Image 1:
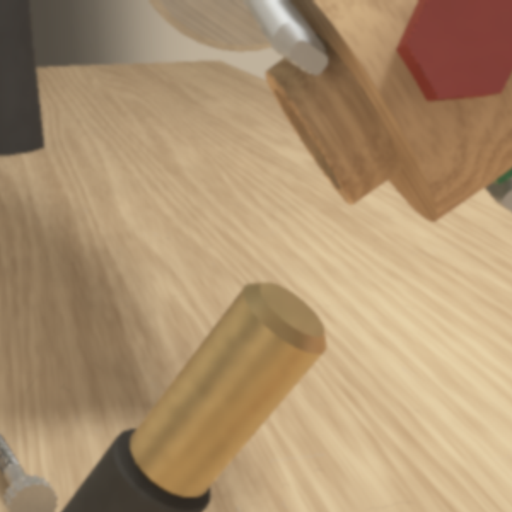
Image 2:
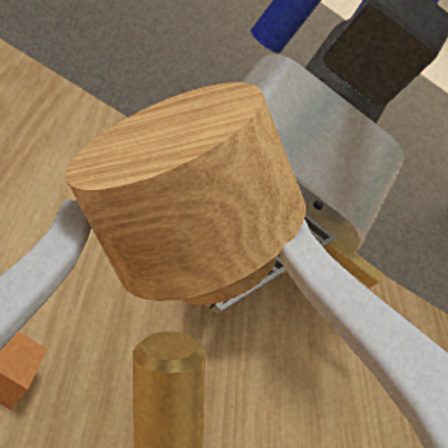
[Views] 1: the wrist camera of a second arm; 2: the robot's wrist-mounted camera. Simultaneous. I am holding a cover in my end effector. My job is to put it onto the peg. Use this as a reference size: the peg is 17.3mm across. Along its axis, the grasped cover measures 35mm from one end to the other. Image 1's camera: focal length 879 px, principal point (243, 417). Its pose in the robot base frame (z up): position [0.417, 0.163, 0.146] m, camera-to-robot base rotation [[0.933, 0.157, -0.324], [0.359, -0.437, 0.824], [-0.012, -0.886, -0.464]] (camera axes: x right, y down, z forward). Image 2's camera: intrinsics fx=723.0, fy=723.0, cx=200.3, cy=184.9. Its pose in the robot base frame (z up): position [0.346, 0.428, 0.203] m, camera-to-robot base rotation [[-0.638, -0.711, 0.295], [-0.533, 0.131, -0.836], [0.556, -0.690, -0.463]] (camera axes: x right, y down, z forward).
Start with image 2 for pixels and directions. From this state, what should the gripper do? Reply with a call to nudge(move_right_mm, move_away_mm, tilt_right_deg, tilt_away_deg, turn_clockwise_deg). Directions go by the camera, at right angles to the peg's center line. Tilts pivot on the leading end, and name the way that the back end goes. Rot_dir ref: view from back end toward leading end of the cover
nudge(-12.5, 6.9, 23, 7, 0)
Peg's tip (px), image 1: (292, 308)
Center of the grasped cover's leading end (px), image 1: (308, 140)
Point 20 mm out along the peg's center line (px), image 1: (369, 213)
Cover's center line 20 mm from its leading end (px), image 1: (419, 60)
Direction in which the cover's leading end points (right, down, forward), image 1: [-0.82, 0.55, 0.15]
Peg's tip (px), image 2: (169, 345)
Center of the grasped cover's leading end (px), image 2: (226, 270)
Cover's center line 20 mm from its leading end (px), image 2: (190, 193)
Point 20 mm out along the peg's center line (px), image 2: (170, 267)
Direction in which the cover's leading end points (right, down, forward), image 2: [0.38, 0.84, 0.39]
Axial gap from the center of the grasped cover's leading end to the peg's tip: 22.8 mm
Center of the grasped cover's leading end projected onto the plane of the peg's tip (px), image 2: (222, 362)
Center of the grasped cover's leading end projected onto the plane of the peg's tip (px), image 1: (224, 255)
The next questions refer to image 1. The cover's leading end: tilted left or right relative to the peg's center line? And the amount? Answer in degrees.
18° left
